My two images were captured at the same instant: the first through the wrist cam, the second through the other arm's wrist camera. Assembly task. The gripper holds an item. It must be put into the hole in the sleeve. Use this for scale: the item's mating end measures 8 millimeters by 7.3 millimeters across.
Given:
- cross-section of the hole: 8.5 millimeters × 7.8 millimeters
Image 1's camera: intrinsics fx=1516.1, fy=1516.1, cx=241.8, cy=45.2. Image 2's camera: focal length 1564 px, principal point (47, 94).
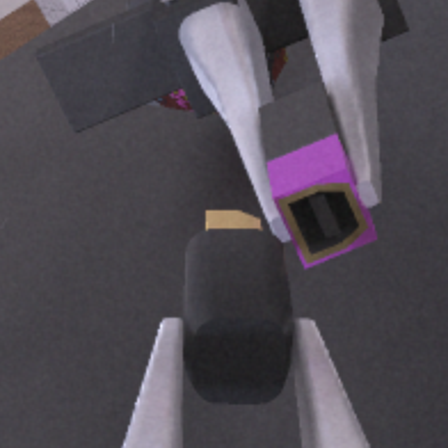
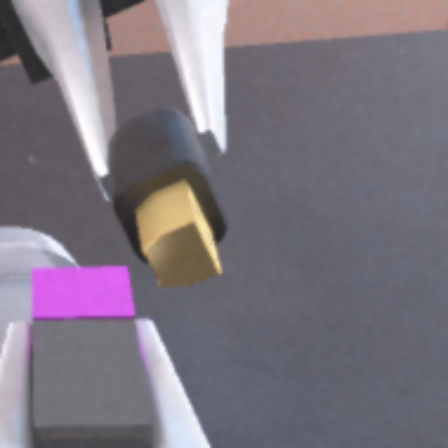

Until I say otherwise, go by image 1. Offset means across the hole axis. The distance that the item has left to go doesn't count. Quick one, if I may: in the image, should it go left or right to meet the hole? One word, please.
right

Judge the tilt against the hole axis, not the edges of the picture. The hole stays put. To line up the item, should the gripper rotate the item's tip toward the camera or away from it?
Rotate the tip 2° toward the camera.

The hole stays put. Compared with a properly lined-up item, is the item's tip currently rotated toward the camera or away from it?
The tip is rotated 2° away from the camera.

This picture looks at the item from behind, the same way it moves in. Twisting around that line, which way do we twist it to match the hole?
Counterclockwise.

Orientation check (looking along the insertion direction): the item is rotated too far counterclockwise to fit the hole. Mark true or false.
False

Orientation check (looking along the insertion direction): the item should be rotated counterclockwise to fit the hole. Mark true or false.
True
